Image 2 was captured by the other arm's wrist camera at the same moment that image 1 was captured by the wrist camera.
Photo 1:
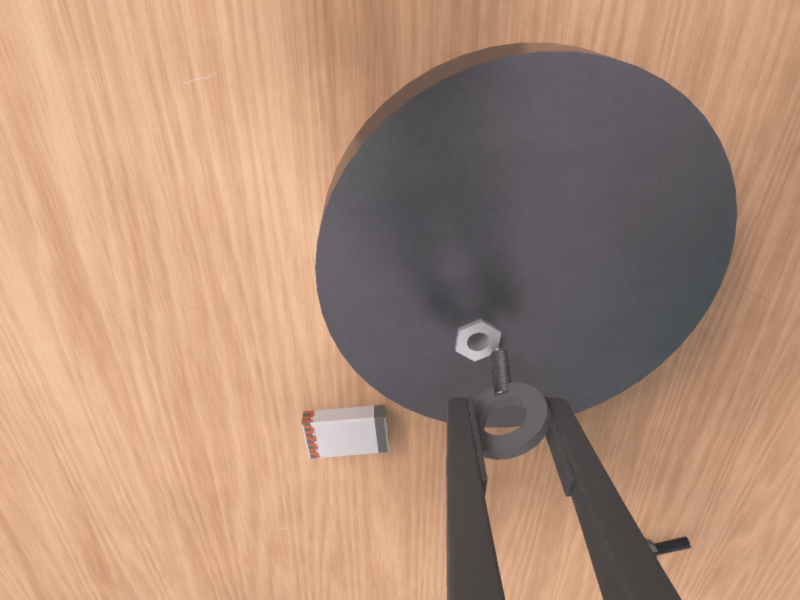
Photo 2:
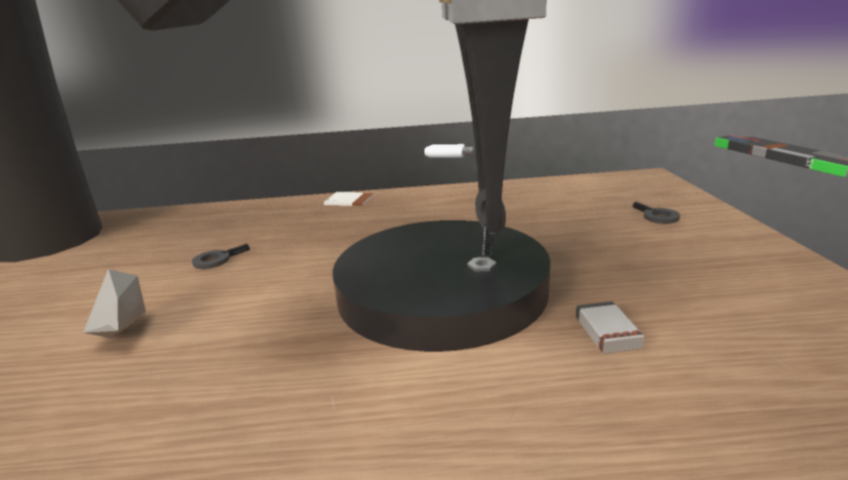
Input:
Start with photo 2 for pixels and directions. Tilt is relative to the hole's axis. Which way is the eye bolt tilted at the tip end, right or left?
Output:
Left
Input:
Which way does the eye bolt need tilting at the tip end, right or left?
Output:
Right
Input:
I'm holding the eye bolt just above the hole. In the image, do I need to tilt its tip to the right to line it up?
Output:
Yes
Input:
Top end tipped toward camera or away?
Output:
toward
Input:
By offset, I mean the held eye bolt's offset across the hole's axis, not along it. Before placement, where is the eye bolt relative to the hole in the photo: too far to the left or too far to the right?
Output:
It's too far to the right.
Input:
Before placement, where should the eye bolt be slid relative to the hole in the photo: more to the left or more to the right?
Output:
It should be slid more to the left.
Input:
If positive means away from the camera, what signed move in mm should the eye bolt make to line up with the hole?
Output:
-6 mm
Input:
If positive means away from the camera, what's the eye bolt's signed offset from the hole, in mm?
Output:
+6 mm
